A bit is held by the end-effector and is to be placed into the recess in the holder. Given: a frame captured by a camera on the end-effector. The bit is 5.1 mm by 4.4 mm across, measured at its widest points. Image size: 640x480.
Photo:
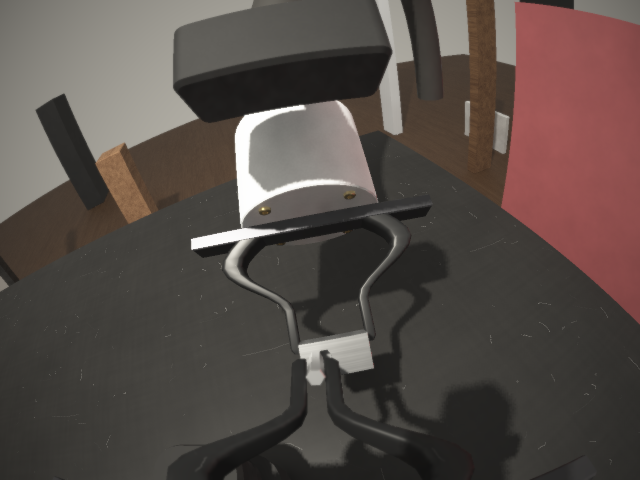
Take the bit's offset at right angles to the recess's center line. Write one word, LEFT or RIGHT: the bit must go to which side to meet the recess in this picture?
RIGHT
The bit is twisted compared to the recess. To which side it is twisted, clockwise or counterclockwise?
Clockwise
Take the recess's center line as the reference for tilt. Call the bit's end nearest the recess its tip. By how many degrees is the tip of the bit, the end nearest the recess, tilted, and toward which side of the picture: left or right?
2° to the left
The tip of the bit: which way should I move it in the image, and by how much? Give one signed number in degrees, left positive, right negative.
-2°
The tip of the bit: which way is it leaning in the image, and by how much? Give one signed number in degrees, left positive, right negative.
2°
